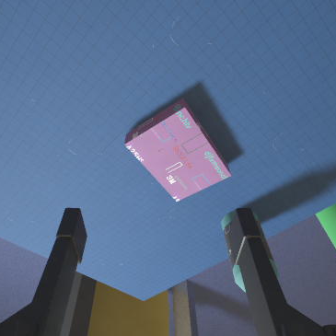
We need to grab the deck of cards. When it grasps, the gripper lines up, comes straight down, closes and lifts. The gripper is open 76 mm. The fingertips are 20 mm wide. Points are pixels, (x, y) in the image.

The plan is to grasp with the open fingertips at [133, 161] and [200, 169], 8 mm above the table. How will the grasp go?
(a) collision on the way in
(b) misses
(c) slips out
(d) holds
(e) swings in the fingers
a
